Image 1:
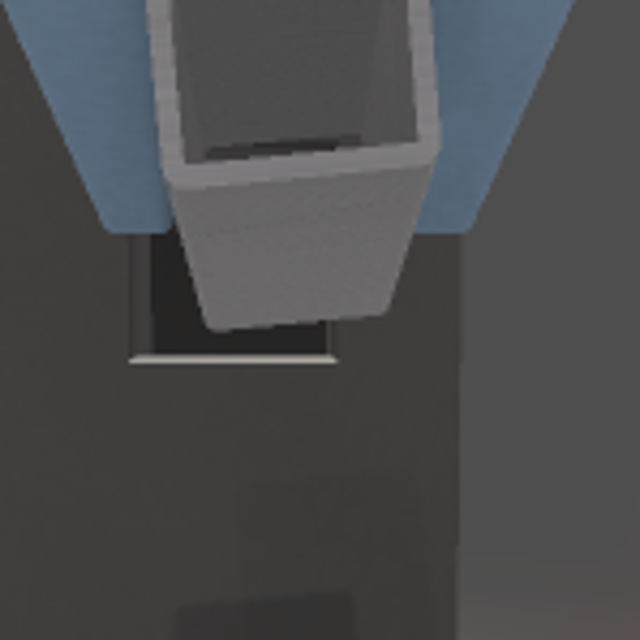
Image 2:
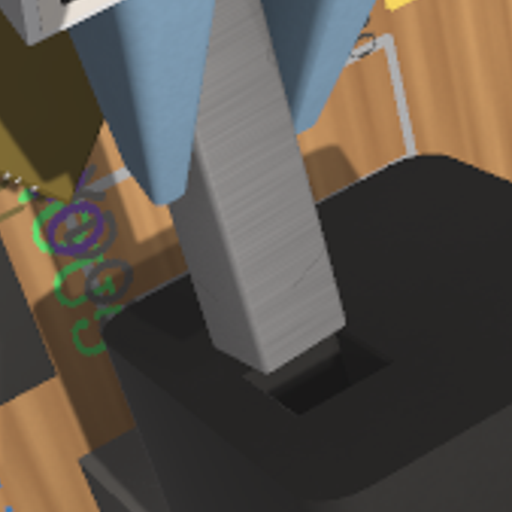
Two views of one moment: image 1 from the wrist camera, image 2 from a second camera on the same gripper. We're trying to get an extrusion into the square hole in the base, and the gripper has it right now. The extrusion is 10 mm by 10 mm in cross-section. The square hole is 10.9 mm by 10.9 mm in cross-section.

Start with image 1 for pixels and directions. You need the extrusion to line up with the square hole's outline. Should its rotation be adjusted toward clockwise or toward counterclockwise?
It should be adjusted toward clockwise.
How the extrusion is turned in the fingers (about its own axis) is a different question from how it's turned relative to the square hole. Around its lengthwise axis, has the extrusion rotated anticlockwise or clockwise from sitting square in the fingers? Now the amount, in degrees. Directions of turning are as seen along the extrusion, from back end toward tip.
anticlockwise, 5°
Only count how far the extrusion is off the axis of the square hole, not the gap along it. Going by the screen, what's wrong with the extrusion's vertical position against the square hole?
It's high
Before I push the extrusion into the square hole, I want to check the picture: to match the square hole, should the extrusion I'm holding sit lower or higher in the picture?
lower
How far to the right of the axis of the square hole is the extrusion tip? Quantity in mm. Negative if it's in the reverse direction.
3
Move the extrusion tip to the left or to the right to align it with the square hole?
left
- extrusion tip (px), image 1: [289, 224]
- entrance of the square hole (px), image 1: [233, 252]
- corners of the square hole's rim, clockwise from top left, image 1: [133, 147], [331, 147], [331, 355], [135, 355]
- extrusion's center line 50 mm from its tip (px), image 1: [290, 45]
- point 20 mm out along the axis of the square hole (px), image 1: [225, 202]
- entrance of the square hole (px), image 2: [316, 368]
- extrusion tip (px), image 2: [278, 334]
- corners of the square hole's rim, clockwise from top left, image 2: [246, 375], [333, 326], [390, 361], [298, 413]
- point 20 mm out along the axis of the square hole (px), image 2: [264, 184]
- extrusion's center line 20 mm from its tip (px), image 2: [220, 139]
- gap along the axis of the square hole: 6 mm
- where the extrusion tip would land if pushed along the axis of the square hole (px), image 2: [294, 385]
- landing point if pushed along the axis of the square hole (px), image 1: [289, 238]
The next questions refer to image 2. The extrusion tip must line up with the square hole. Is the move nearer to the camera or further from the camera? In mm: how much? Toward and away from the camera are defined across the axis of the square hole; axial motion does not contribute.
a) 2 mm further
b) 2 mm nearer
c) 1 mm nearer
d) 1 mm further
a
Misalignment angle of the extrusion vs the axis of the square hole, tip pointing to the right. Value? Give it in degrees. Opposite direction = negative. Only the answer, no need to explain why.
0
